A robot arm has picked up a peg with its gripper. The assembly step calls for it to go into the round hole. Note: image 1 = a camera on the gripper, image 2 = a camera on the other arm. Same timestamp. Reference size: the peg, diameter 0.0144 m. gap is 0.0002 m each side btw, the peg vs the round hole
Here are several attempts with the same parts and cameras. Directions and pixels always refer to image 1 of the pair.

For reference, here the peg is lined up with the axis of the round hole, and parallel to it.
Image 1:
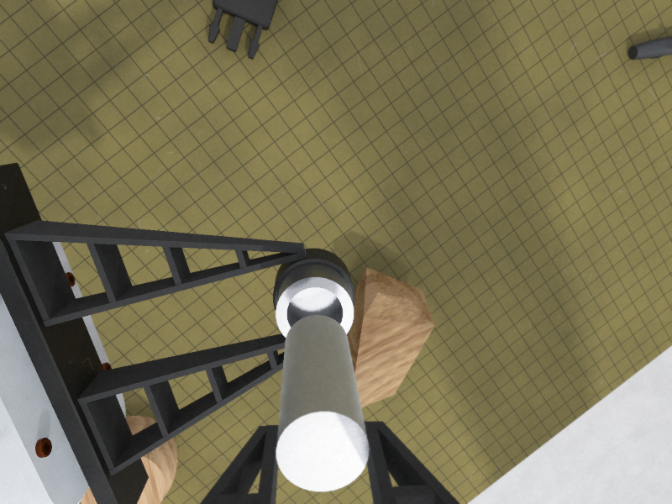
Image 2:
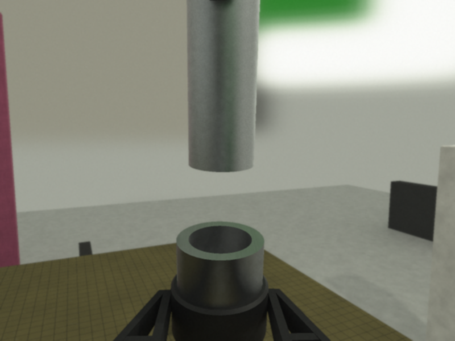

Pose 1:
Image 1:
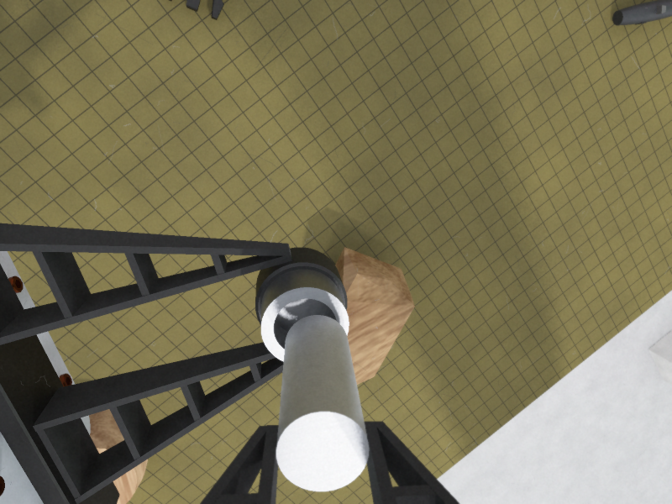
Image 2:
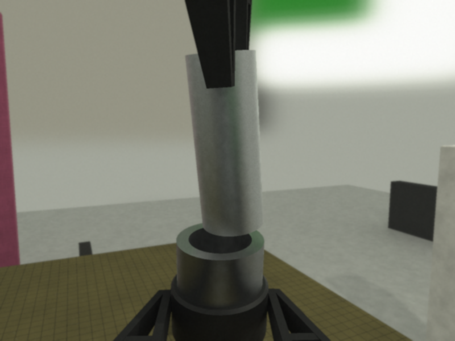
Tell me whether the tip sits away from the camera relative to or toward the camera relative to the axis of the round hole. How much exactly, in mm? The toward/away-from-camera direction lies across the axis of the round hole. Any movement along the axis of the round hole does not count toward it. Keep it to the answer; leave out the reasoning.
2.8 mm away
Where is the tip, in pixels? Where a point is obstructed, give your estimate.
(316, 344)
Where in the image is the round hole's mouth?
(305, 327)
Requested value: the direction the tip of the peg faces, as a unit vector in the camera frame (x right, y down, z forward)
[-0.06, -0.27, 0.96]

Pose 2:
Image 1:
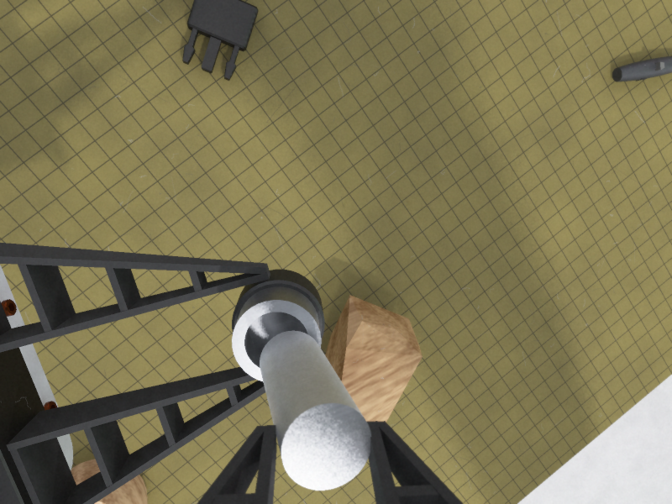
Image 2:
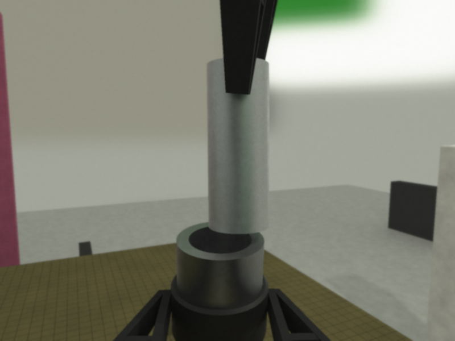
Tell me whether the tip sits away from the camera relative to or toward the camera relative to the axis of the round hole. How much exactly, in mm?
3.5 mm away
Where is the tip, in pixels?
(291, 361)
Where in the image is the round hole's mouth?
(276, 342)
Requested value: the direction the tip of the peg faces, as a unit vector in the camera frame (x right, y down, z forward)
[-0.24, -0.14, 0.96]

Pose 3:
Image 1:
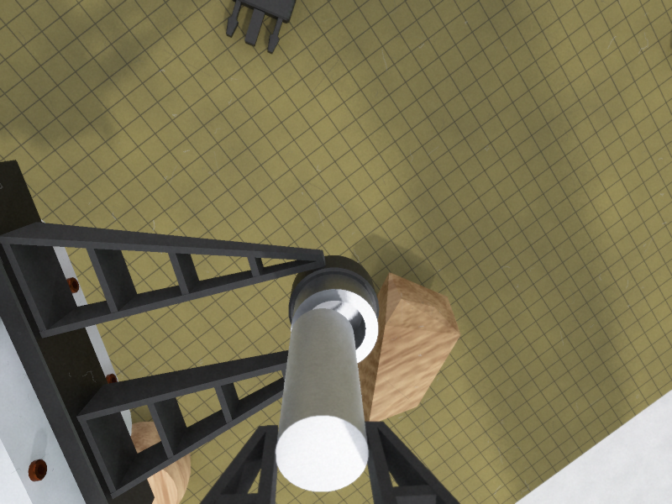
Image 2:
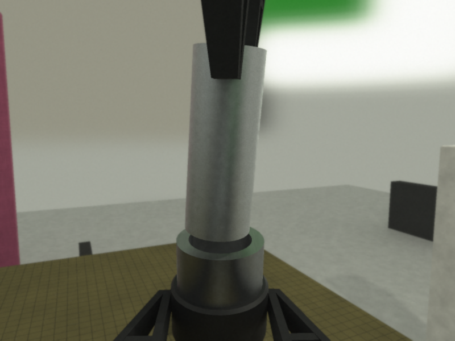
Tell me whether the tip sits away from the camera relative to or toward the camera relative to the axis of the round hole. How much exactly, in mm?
0.2 mm toward
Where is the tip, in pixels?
(322, 337)
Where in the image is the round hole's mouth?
(334, 330)
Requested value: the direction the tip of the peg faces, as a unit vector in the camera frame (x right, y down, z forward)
[-0.03, -0.32, 0.95]

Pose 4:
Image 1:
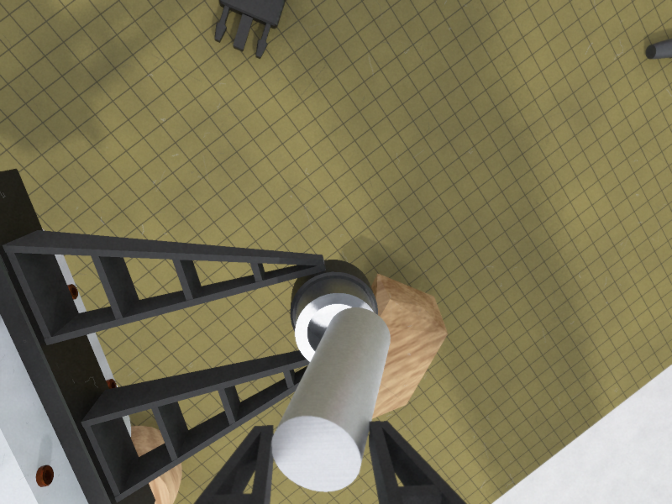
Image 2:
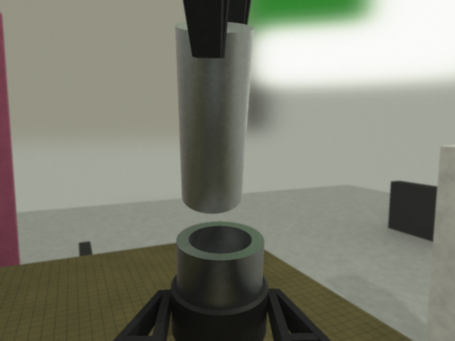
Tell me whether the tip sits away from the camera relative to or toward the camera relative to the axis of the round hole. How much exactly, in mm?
2.2 mm toward
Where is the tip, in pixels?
(358, 336)
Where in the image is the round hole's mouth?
(337, 332)
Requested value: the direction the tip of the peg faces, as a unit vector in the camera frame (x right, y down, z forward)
[0.22, -0.33, 0.92]

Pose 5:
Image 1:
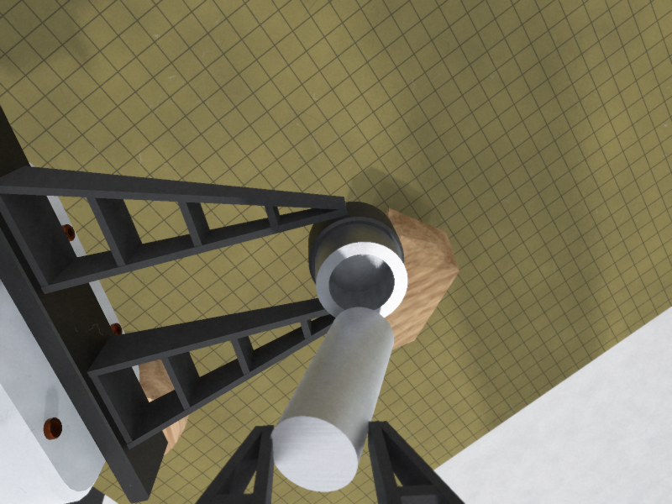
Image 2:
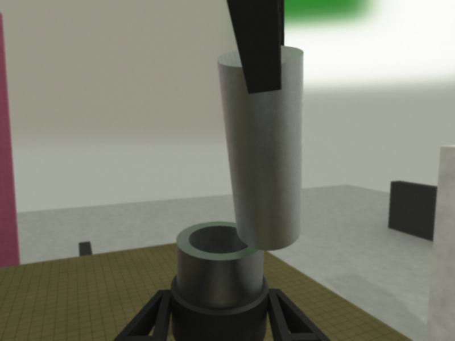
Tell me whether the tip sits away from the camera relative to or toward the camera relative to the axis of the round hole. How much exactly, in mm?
10.8 mm away
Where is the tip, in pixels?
(362, 336)
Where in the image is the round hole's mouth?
(361, 284)
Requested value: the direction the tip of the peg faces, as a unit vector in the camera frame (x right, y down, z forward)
[0.25, -0.34, 0.91]
